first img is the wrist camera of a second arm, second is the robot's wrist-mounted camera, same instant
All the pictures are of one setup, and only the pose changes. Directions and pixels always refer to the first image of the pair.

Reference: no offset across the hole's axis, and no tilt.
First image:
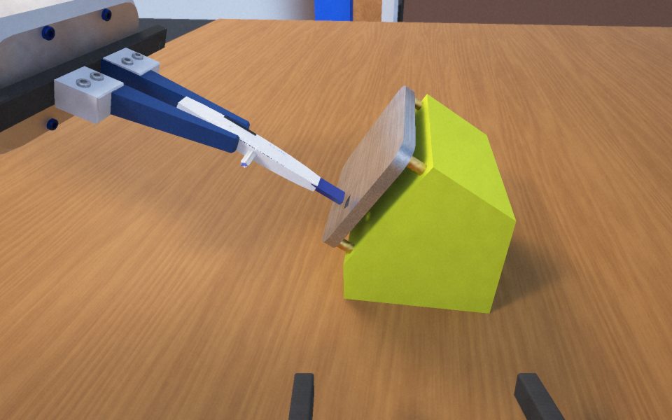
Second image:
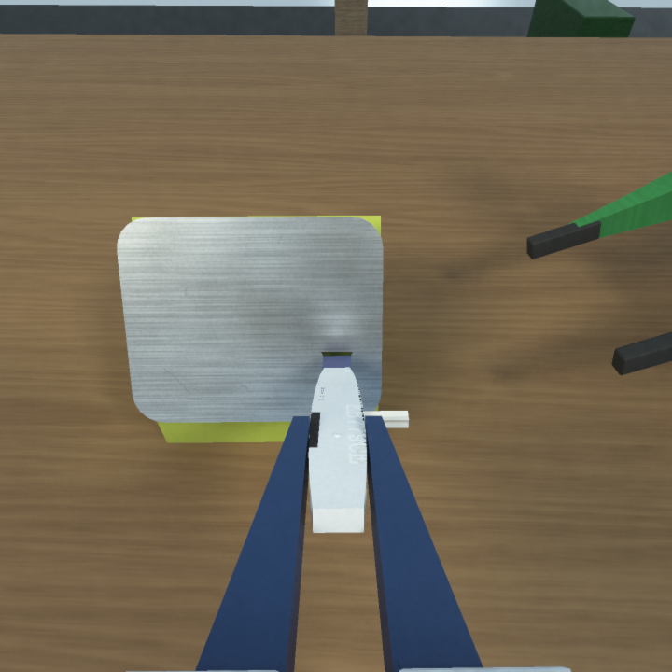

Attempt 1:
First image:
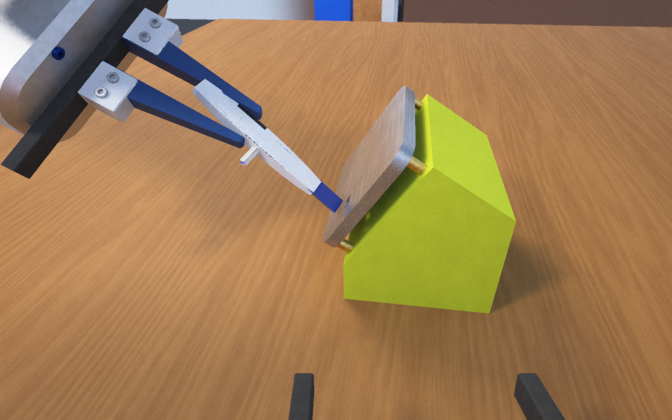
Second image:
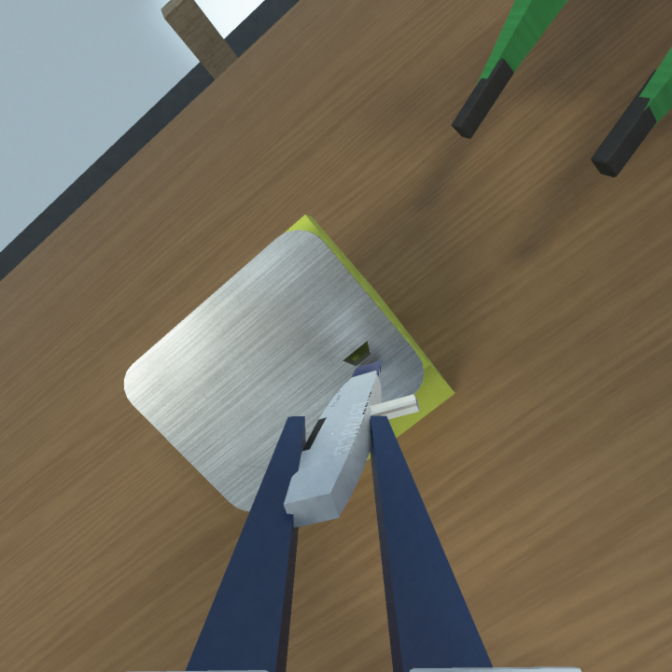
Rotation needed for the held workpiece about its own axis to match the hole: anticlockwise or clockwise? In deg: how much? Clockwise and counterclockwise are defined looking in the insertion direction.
anticlockwise, 21°
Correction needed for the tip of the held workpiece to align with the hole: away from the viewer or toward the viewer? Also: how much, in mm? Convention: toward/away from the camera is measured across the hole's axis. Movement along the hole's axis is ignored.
toward, 2 mm
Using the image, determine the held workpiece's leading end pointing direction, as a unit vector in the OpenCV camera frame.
[0.74, 0.65, 0.19]
